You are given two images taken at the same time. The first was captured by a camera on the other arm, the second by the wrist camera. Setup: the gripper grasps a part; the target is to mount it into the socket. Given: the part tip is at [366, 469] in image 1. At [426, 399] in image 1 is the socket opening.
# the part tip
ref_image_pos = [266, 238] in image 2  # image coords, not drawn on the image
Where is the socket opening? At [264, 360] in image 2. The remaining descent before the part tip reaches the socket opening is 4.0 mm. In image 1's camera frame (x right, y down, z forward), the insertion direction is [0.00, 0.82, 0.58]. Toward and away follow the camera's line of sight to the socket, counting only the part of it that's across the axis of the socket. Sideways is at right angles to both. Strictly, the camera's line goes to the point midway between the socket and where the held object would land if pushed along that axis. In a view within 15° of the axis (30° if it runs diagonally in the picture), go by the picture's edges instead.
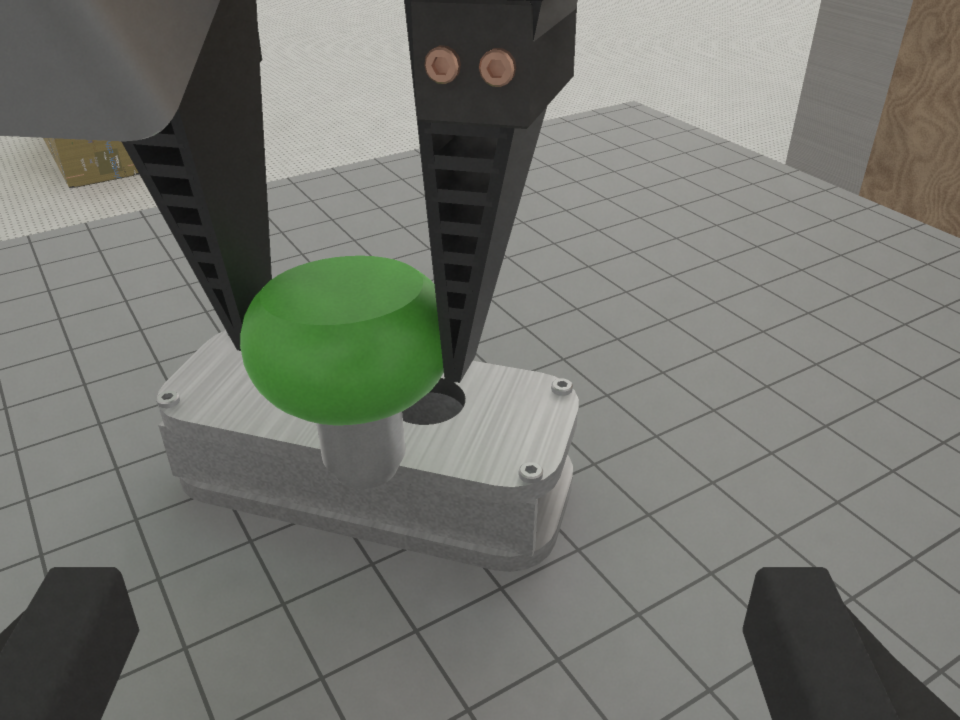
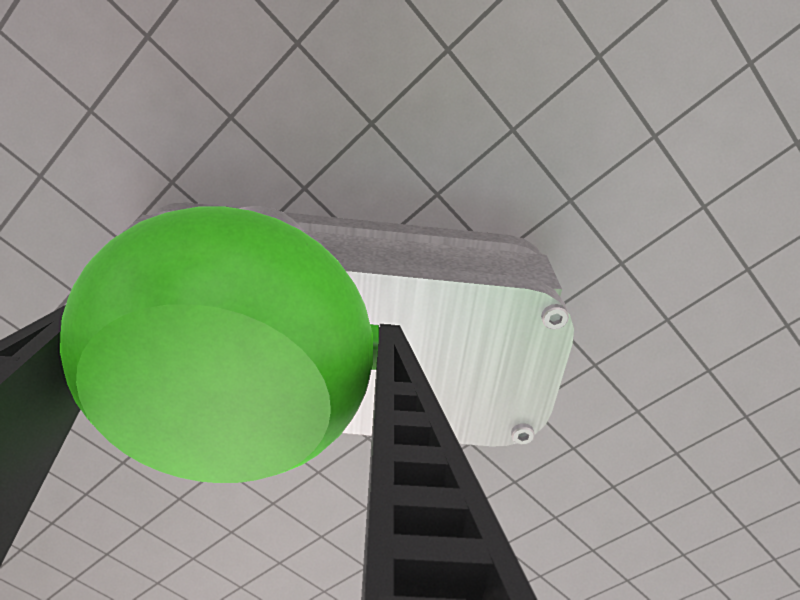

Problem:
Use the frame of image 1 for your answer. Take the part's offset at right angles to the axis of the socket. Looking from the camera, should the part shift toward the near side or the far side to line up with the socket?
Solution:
Far side

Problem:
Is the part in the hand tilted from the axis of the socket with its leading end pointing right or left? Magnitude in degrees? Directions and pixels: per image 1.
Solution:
Right, 1°

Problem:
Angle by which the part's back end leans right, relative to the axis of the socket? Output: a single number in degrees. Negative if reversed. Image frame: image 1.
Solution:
-1

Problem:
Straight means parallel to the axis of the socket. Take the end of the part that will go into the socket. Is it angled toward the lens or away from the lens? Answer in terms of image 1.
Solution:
Toward the lens
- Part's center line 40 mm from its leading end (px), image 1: [344, 303]
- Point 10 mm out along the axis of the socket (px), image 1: [424, 367]
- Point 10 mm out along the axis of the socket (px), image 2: [252, 389]
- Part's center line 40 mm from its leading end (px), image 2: [213, 385]
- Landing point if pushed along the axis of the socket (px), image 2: [271, 229]
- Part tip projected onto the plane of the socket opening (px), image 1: [368, 483]

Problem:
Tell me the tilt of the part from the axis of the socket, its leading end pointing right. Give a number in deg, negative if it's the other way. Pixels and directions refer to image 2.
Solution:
-5

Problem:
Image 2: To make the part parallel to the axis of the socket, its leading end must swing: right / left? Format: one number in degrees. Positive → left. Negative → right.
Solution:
-5
